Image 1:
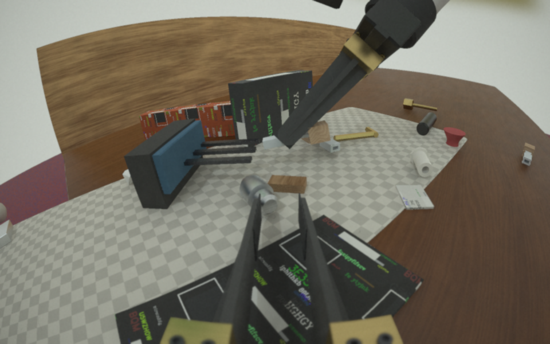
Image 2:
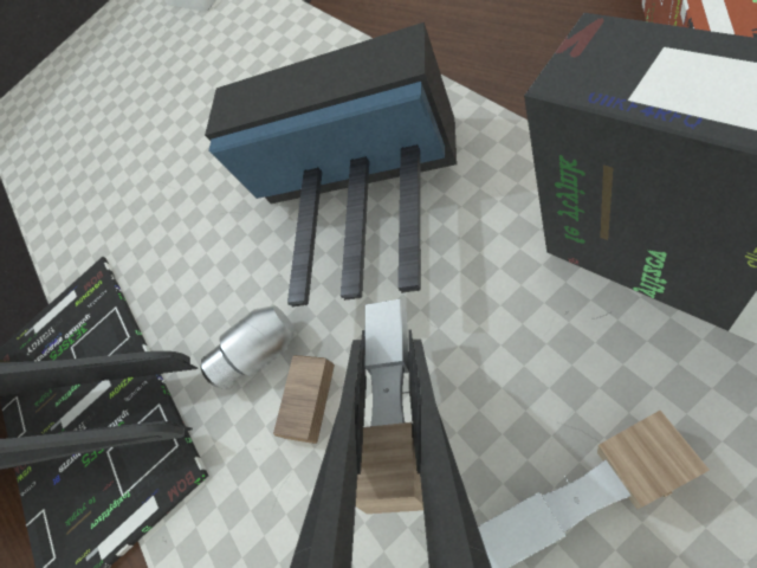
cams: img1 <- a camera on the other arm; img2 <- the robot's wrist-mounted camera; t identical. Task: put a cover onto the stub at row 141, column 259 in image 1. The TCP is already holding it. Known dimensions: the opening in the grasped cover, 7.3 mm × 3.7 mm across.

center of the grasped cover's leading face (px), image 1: (263, 143)
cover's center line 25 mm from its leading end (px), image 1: (289, 138)
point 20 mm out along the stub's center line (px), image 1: (279, 140)
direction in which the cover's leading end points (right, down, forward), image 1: [-0.97, 0.20, 0.11]
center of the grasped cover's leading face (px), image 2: (386, 308)
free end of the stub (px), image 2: (409, 290)
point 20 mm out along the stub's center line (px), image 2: (409, 347)
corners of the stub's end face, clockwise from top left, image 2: (398, 290), (417, 287), (420, 291), (401, 294)
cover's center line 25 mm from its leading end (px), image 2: (387, 376)
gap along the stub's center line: 5 mm
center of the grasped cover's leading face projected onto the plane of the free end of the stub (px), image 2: (386, 293)
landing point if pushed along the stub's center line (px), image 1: (258, 144)

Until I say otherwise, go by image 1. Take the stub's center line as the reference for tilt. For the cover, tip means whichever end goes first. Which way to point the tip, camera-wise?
Away from the camera.

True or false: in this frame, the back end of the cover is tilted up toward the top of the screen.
True

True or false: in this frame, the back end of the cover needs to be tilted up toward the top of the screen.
False

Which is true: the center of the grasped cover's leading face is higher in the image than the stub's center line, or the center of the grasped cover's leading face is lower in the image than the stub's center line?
lower

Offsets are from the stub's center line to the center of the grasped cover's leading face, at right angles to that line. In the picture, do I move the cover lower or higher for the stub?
Move it higher in the picture.

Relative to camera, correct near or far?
Far

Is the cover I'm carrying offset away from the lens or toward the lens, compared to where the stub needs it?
It's offset toward the lens.
